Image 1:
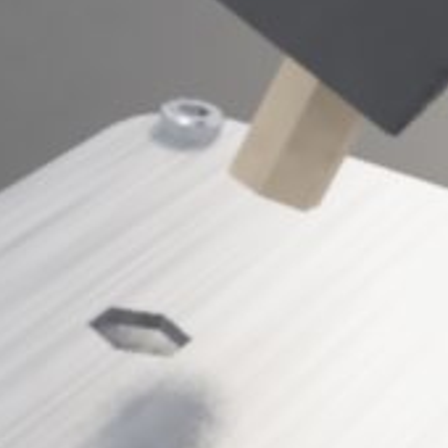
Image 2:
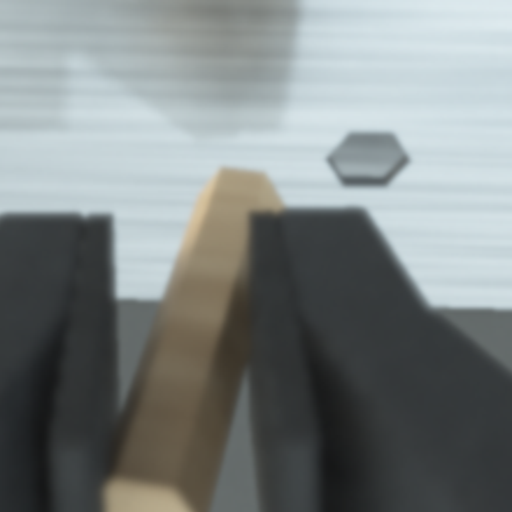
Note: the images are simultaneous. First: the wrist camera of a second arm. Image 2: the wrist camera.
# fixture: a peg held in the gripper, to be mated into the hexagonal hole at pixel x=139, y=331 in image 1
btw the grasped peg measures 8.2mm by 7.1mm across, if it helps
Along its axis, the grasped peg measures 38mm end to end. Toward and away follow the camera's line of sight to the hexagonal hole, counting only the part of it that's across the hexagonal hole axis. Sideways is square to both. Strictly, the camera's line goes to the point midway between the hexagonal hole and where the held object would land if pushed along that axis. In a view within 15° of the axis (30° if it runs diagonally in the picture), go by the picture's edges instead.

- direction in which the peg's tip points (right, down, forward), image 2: [0.22, -0.46, 0.86]

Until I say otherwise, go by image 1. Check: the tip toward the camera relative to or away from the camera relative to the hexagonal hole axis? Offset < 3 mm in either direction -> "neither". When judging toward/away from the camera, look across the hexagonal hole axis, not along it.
away

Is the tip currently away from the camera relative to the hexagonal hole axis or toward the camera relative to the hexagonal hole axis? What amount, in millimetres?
away, 11.1 mm
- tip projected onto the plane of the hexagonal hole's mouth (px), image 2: [239, 132]
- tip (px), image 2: [242, 201]

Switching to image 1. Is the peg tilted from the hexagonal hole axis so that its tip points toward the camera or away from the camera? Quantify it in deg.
toward, 9°

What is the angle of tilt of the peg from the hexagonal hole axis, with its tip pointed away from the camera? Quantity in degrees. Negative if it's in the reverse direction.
-9
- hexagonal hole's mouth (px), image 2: [368, 159]

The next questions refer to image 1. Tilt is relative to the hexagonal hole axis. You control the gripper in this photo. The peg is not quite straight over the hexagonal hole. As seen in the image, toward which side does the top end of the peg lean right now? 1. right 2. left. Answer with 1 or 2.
1

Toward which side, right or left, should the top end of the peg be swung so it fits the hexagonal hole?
left
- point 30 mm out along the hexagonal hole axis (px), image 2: [404, 412]
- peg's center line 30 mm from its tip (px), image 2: [170, 436]
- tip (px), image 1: [272, 189]
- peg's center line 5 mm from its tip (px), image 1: [302, 133]
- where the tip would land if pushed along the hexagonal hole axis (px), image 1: [243, 292]
